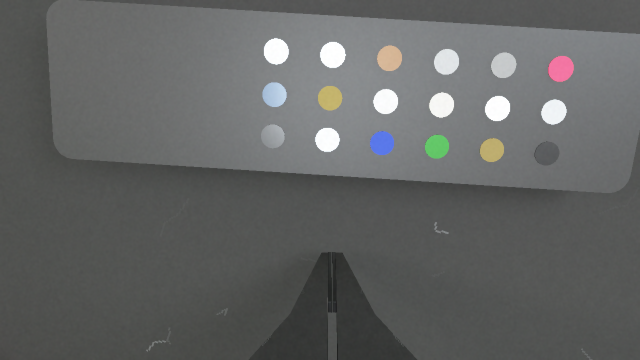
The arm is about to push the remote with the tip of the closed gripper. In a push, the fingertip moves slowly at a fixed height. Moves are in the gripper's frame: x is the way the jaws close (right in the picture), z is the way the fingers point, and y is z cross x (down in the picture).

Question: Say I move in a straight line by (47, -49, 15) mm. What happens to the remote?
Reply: It slides, and turns counterclockwise by about 15° (seen from above).

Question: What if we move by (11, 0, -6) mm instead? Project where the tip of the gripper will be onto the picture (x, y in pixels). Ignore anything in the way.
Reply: (365, 267)
